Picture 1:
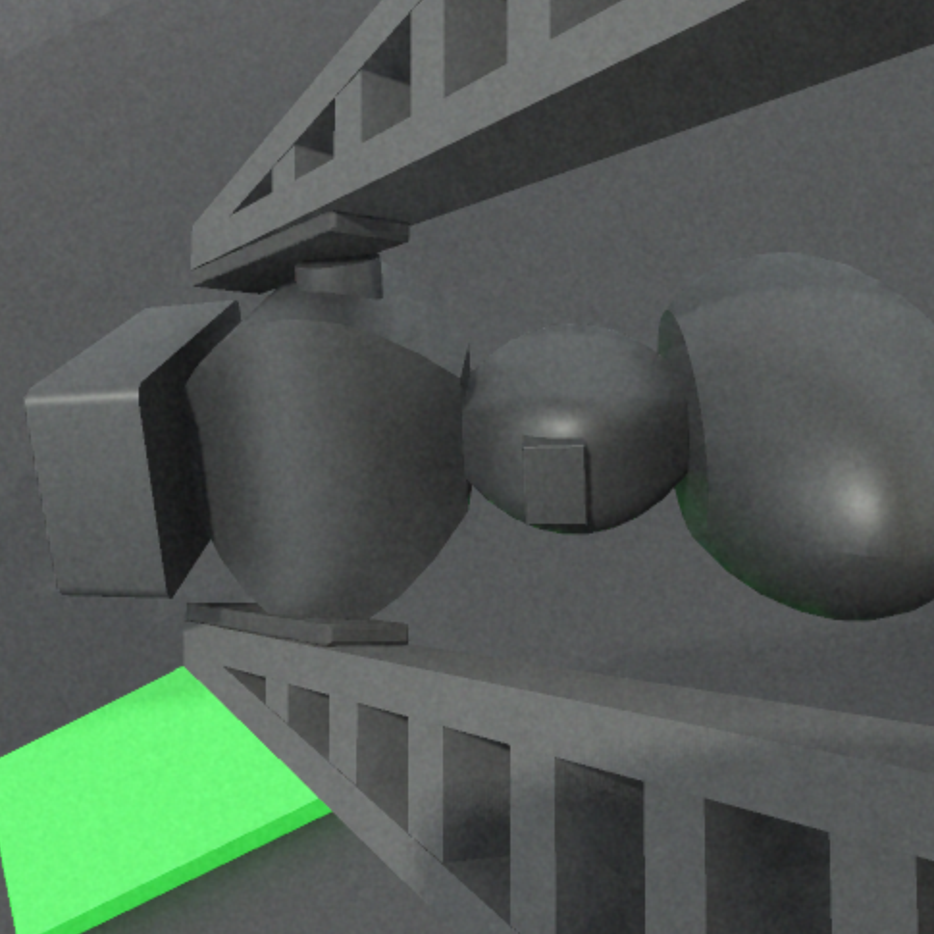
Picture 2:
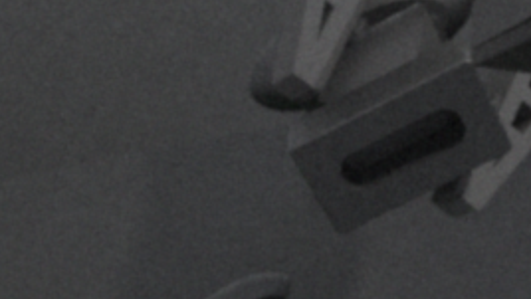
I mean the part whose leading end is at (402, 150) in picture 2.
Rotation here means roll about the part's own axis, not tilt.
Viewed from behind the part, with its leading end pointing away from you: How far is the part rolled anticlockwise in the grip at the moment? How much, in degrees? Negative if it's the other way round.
24
